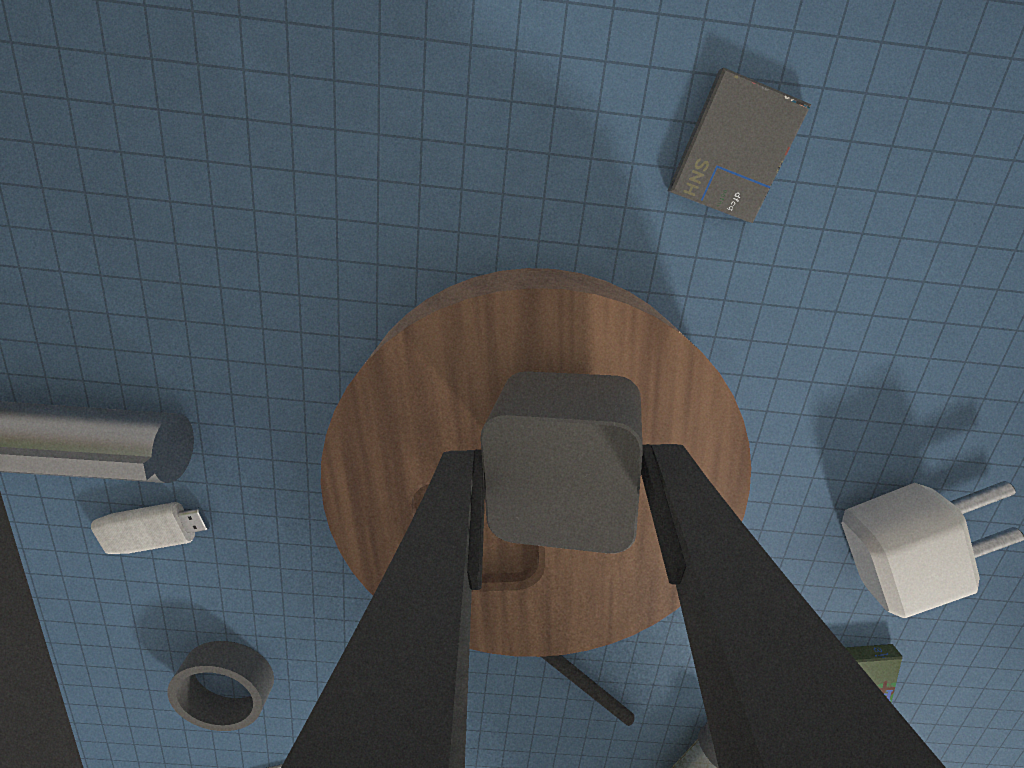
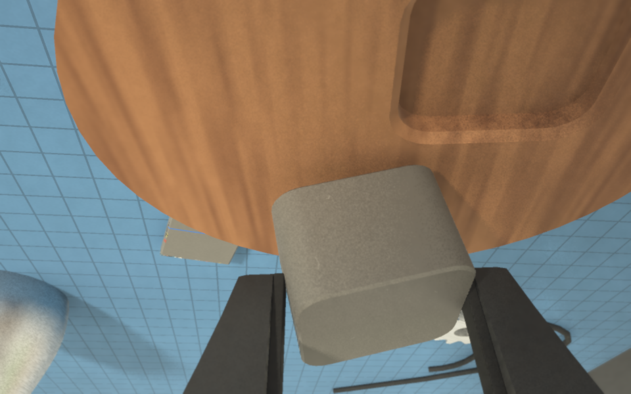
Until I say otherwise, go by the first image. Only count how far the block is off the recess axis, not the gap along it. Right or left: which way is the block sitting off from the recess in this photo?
right
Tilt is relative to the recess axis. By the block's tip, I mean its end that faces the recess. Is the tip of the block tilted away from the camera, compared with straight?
No
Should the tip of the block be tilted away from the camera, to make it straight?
Yes
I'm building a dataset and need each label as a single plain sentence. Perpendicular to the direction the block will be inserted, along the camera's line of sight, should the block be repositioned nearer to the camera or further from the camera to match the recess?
It should be repositioned further from the camera.
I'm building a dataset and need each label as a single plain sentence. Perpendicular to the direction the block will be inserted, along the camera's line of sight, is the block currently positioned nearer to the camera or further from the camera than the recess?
It is positioned nearer to the camera.
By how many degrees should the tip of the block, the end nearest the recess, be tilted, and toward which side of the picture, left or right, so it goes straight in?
12° to the left
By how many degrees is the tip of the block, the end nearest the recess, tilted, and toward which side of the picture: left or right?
12° to the right
